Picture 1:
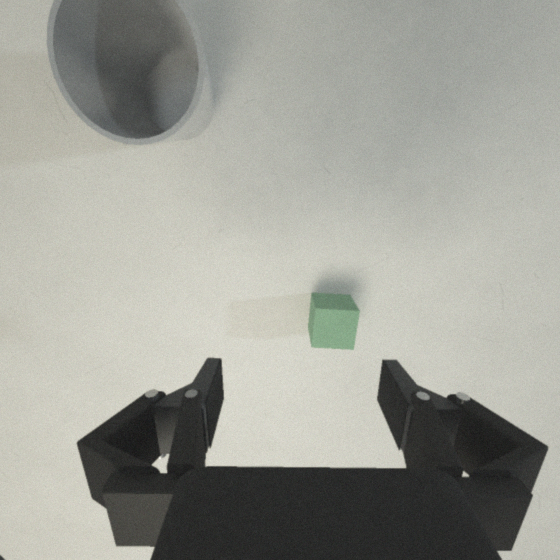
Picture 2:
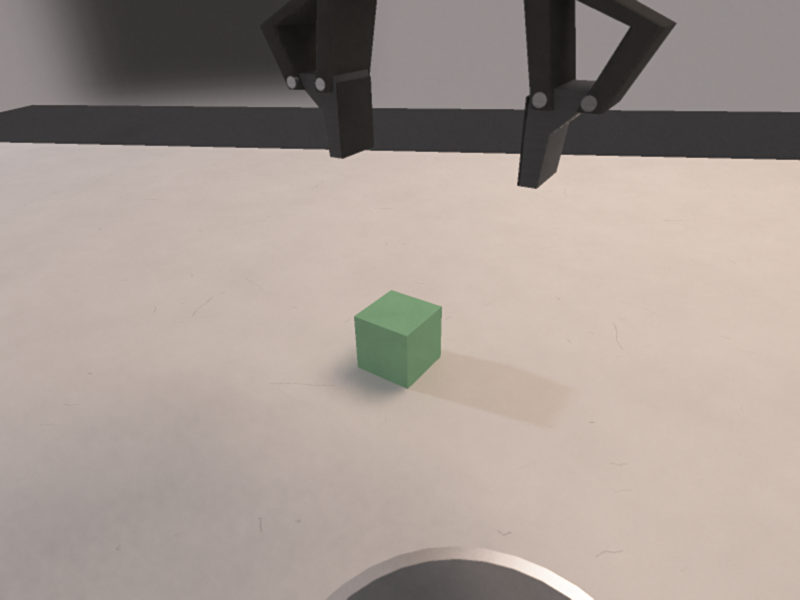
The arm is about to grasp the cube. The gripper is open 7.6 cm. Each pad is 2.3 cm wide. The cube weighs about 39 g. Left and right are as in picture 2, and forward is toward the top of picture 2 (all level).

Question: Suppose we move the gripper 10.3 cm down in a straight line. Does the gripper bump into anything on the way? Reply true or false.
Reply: true
